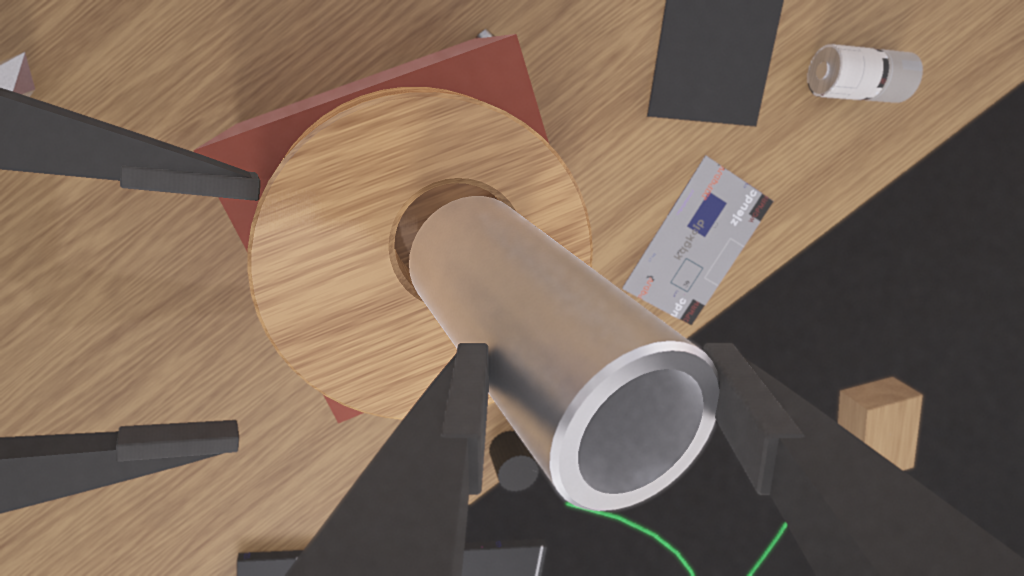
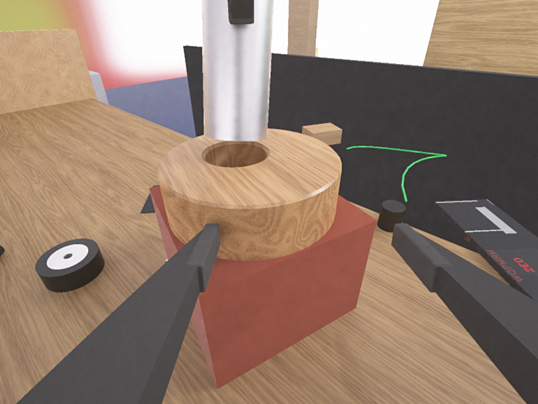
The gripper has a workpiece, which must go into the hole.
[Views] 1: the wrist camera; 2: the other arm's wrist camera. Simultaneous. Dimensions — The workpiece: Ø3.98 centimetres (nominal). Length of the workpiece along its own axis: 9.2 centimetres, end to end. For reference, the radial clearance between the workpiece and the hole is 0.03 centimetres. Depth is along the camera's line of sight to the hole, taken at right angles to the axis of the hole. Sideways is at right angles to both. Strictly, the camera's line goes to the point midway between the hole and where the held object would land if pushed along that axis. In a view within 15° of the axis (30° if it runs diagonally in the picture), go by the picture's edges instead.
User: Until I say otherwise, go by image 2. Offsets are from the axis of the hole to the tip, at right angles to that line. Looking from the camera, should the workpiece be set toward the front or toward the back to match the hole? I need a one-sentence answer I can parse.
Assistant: It should be set toward the front.
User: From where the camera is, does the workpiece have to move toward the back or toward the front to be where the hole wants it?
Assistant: front
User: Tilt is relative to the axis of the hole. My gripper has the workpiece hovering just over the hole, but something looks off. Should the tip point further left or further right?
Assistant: Further right.
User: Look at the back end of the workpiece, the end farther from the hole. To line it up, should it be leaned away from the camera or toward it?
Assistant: Toward it
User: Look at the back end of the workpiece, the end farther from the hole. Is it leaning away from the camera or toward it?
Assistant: Away
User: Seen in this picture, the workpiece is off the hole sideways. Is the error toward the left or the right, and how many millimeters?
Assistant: Toward the right, 0.7 mm
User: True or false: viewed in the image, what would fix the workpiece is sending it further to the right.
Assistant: False
